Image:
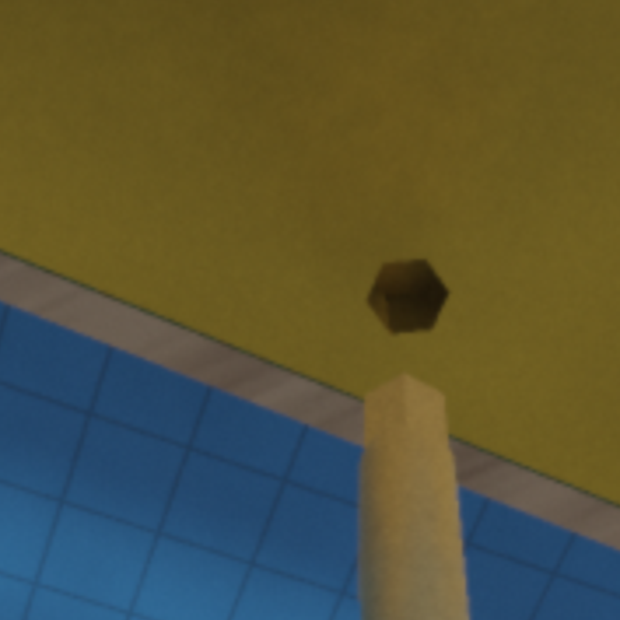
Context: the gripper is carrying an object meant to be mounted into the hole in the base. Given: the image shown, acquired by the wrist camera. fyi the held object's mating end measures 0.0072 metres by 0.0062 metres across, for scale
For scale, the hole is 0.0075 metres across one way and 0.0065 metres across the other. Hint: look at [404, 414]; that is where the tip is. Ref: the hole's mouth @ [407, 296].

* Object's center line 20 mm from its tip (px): [410, 532]
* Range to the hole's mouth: 17.5 cm
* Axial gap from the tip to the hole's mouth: 21.8 mm
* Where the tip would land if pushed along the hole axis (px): [390, 305]
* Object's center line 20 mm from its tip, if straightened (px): [420, 537]
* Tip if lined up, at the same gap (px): [424, 404]

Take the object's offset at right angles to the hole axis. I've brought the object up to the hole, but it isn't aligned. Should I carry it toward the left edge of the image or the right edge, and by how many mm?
The right edge, 1.6 mm

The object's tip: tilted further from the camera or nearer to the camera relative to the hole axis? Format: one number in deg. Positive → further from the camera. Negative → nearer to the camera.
1.4

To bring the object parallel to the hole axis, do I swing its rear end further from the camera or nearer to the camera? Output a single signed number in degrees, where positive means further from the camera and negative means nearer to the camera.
1.4

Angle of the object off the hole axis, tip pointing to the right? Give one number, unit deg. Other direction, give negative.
2.0

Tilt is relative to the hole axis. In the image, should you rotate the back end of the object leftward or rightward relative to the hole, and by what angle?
Rightward, 2.0°

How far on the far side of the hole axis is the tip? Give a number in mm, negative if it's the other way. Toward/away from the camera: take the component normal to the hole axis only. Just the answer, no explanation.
0.5
